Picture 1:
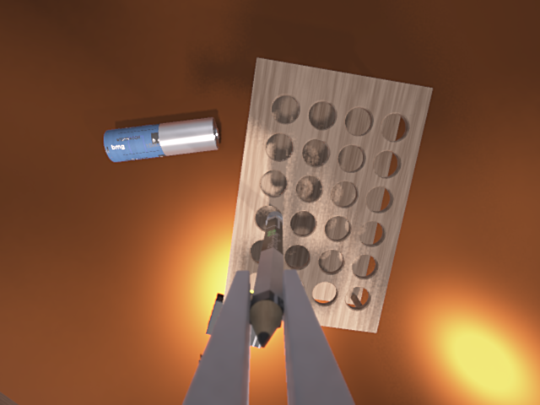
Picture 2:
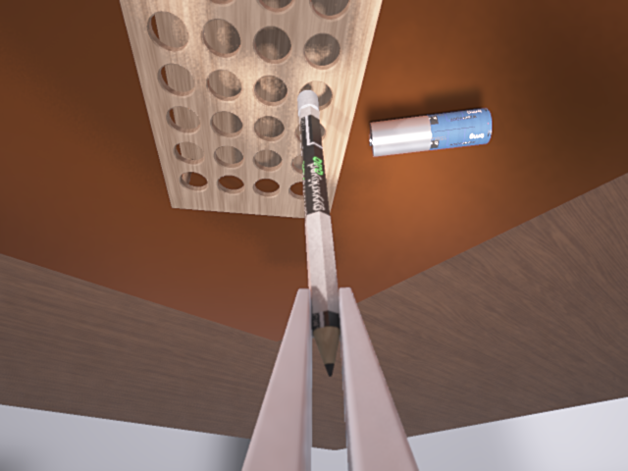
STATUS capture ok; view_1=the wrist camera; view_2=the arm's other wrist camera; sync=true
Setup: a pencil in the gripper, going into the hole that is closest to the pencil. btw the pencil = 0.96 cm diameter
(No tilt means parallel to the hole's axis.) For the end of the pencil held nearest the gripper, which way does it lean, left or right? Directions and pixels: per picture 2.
right
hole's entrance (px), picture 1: x=268, y=218
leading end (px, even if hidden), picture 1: x=275, y=218
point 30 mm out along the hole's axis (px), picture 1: x=268, y=230
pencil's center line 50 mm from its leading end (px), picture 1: x=272, y=241
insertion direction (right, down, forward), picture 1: [-0.02, -0.18, 0.98]
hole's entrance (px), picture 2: x=316, y=97
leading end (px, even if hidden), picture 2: x=307, y=98
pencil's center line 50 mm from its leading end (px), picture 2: x=313, y=171
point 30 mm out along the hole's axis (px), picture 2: x=316, y=137
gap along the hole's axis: 0.3 mm
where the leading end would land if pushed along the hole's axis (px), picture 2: x=307, y=97
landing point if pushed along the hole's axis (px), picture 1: x=275, y=218
